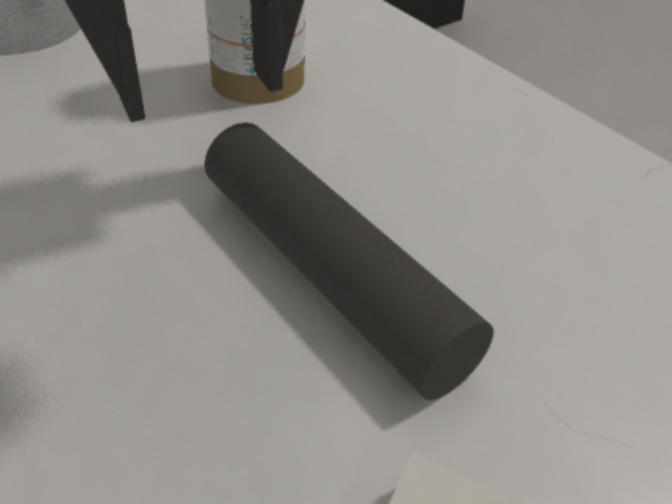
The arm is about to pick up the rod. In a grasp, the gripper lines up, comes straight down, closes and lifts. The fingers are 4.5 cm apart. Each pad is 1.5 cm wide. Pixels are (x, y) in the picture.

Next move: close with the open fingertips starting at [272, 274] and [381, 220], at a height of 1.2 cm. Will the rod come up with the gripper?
Yes
